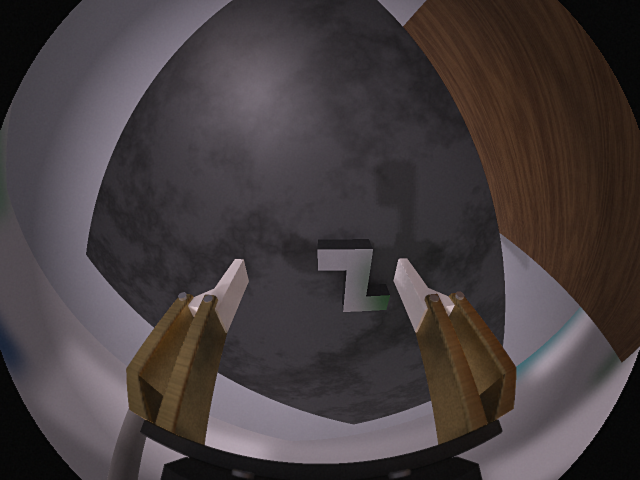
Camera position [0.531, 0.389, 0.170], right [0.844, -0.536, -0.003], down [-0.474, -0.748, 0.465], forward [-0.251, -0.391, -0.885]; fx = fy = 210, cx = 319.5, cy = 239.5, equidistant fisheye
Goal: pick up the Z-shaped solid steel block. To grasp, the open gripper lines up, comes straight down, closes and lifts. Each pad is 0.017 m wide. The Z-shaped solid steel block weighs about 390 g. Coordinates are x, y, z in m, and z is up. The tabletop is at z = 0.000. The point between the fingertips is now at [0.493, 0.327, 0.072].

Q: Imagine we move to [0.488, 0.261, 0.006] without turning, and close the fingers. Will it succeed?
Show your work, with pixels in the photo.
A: Open fingertips: [308, 280] and [395, 278]
Their height above the table: 0.006 m
Way in: clear.
The fingers overlap it by 0.013 m from their tips.
Width at the pads: 0.021 m
Once gripped, the pads press on it head-on.
Weight: about 390 g
Center of mass: [355, 278], 0.004 m horizontally from the middle of where it's gripped
The pads can hold that.
Answer: Yes

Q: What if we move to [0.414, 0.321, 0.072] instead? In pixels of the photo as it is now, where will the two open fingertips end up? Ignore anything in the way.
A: [190, 313] and [296, 324]

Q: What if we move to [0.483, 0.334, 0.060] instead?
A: [235, 259] and [374, 259]

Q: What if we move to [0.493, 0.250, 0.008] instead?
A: [317, 287] and [403, 284]

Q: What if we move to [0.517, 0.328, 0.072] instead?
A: [276, 251] and [430, 249]
